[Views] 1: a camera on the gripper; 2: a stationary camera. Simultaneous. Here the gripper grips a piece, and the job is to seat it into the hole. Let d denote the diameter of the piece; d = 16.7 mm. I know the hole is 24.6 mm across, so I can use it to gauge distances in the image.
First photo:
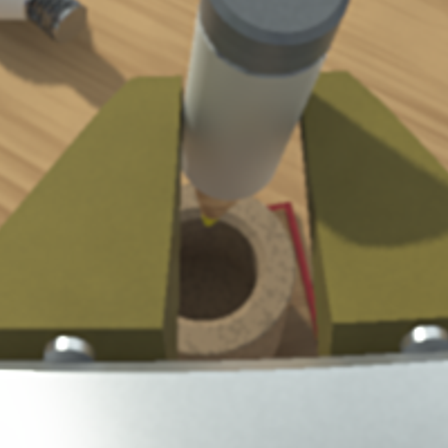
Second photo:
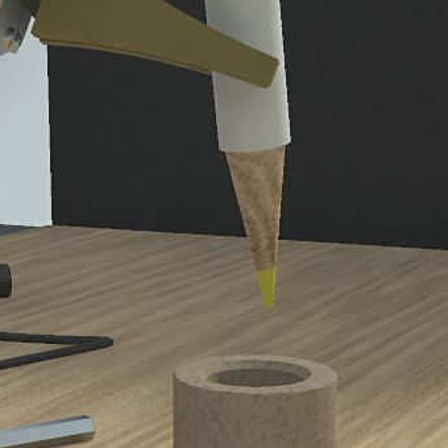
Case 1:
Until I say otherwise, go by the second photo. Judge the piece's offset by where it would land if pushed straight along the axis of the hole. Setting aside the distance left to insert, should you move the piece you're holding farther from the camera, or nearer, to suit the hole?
Farther

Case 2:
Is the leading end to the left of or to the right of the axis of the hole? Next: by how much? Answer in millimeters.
right, 3.3 mm

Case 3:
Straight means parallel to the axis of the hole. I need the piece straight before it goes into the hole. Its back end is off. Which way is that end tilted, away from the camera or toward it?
Toward the camera.
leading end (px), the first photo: (208, 221)
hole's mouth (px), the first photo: (202, 265)
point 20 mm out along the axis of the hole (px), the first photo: (202, 230)
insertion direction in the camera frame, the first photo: [-0.04, 0.52, 0.85]
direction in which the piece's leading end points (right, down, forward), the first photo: [-0.12, 0.42, 0.90]
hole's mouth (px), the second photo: (254, 372)
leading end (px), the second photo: (269, 306)
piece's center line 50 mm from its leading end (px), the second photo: (250, 100)
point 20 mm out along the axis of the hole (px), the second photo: (255, 293)
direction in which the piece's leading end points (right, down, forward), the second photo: [0.13, 0.92, 0.36]
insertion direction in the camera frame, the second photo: [0.02, 0.96, 0.28]
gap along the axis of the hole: 17.0 mm
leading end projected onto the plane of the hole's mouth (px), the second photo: (267, 373)
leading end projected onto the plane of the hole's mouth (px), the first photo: (208, 252)
